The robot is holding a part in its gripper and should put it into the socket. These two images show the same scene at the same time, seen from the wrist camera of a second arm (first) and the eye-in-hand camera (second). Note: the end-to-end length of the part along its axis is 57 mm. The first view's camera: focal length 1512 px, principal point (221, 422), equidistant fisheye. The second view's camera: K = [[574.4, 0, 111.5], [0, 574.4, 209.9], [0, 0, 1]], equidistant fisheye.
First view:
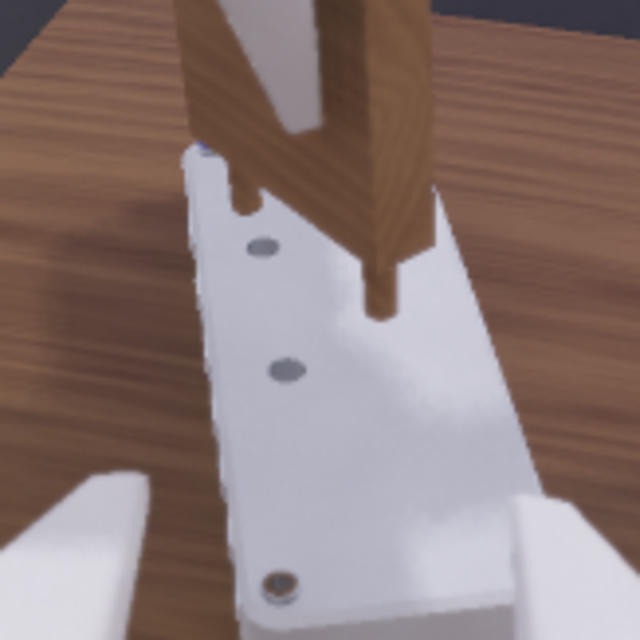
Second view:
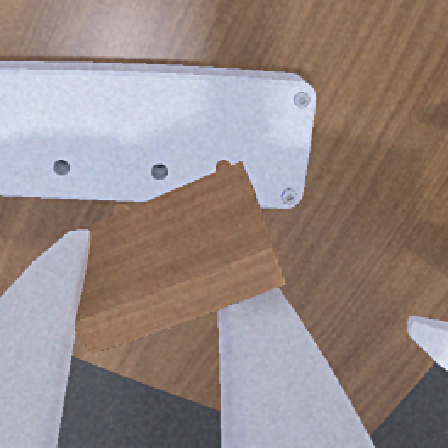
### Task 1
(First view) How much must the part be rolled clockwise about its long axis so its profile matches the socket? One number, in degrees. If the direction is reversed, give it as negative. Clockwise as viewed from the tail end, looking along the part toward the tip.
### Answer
28.0

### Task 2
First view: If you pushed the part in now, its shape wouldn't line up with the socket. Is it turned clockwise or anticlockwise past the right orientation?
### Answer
It's turned anticlockwise past it.

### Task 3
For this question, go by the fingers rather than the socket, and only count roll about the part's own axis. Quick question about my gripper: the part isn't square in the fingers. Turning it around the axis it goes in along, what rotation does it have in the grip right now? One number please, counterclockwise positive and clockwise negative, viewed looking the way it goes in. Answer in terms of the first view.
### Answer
28.0°

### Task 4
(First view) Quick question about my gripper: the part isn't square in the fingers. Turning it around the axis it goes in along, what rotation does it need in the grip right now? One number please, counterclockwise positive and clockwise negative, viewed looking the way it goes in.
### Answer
-28.0°

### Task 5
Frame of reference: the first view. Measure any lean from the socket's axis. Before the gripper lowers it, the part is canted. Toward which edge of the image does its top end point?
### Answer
Left

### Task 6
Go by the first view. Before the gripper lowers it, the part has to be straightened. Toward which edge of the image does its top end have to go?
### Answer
Right

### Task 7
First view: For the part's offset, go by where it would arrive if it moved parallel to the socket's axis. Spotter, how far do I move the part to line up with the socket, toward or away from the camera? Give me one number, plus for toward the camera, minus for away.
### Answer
-19.1 mm

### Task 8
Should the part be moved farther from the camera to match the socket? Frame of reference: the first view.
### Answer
Yes
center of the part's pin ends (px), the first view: (311, 258)
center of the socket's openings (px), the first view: (274, 305)
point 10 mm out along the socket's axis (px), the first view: (272, 255)
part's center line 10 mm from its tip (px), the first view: (306, 200)
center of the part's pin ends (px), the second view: (171, 188)
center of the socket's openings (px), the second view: (110, 169)
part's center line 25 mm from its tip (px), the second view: (173, 230)
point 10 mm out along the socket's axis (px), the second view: (107, 180)
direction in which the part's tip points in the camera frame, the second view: [0.07, -0.45, 0.89]
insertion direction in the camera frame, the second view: [0.07, -0.42, 0.91]
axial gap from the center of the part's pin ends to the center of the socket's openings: 23.1 mm
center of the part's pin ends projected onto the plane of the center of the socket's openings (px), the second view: (169, 161)
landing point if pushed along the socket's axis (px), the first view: (314, 381)

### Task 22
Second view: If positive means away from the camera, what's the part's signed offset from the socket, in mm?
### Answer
-4.6 mm

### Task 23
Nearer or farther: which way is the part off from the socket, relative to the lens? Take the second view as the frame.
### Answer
Nearer

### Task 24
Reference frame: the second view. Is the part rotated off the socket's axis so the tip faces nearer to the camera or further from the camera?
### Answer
nearer
